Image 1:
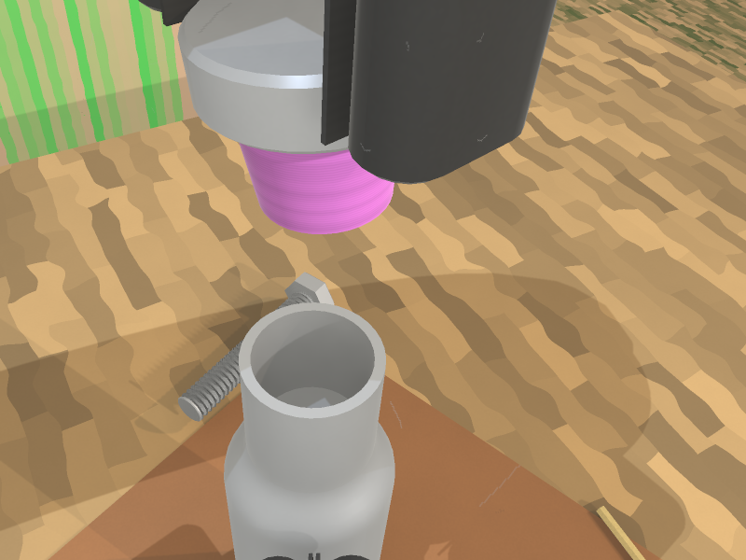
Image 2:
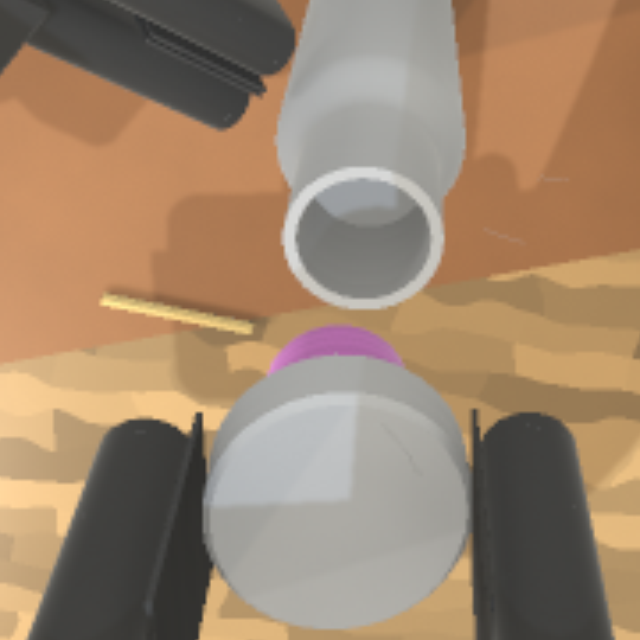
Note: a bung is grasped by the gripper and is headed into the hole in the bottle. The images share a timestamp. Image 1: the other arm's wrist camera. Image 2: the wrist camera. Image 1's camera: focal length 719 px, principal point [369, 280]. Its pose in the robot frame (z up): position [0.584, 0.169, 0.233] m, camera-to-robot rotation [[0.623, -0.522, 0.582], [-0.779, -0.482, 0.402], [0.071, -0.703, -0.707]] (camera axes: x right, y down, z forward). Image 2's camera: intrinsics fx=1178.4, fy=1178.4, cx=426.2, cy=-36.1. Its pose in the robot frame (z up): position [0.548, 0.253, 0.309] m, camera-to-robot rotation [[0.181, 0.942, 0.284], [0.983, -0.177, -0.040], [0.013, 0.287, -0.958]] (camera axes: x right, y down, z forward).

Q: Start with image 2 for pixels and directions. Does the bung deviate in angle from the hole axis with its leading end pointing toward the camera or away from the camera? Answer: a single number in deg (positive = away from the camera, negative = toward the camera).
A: 4.2
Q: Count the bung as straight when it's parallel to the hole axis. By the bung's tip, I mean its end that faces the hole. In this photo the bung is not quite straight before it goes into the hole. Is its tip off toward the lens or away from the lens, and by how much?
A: Away from the lens, 4.2°
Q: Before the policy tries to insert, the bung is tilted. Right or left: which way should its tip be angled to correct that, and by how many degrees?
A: Right, 4.0 degrees
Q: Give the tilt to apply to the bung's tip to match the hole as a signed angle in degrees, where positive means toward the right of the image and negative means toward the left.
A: +4.0°
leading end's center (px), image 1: [325, 190]
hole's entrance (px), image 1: [313, 356]
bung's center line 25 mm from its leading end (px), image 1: [311, 29]
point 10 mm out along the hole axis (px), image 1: [313, 321]
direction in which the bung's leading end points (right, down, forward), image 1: [0.03, 0.71, 0.70]
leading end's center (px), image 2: [336, 389]
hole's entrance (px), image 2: [363, 239]
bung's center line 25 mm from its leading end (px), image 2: [339, 508]
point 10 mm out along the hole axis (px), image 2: [361, 270]
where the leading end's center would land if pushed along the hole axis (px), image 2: [351, 239]
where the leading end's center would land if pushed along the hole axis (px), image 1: [319, 363]
